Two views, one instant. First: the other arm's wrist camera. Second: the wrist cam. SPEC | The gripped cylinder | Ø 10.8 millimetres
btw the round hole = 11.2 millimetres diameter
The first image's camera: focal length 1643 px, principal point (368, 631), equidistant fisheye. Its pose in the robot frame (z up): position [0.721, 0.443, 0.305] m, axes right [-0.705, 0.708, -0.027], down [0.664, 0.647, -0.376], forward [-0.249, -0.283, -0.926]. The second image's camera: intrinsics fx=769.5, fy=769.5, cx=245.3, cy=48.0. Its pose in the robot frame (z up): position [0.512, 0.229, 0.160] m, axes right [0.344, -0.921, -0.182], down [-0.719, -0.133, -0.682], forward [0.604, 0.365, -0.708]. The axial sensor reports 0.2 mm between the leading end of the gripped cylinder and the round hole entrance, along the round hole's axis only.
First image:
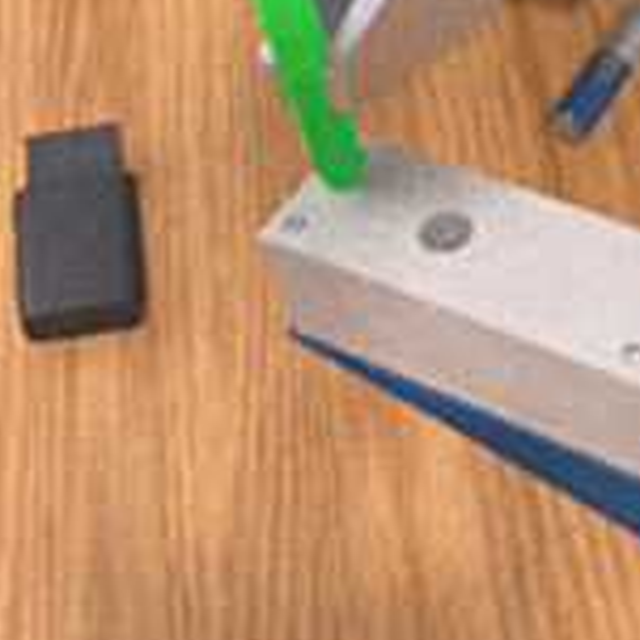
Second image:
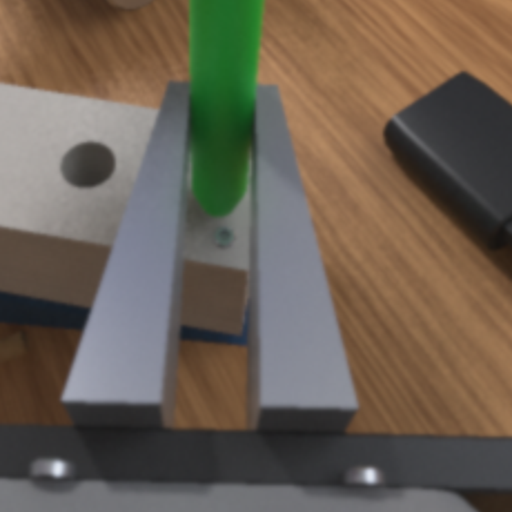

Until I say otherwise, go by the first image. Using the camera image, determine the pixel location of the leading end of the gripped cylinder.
(344, 181)
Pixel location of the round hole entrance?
(445, 232)
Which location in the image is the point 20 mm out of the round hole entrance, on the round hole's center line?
(426, 161)
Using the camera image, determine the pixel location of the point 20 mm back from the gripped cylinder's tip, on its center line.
(321, 112)
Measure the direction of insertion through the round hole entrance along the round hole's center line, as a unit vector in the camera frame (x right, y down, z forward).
[0.22, 0.48, 0.85]
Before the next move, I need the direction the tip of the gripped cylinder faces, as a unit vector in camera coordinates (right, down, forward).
[0.22, 0.48, 0.85]
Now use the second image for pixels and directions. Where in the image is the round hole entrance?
(88, 164)
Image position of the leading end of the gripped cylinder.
(218, 201)
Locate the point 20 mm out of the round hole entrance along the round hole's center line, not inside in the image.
(76, 104)
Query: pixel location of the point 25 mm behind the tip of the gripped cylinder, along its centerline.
(221, 126)
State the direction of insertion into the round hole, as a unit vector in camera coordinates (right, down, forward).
[-0.05, 0.66, 0.75]
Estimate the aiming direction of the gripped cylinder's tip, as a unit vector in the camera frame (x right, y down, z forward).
[-0.05, 0.66, 0.75]
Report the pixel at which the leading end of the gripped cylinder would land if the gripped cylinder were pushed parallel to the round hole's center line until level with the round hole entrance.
(218, 201)
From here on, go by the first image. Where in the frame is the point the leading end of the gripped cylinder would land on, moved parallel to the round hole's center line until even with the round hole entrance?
(344, 182)
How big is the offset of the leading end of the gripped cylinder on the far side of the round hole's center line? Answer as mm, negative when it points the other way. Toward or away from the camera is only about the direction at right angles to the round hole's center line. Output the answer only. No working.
22.4
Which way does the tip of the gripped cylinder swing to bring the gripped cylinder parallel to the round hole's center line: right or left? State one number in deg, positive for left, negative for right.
0.0
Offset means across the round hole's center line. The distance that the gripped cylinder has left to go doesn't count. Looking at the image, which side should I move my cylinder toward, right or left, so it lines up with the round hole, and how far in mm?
Right, 16.7 mm
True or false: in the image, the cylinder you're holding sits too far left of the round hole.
True
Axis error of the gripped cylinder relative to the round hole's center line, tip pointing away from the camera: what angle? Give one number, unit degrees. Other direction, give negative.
0.0
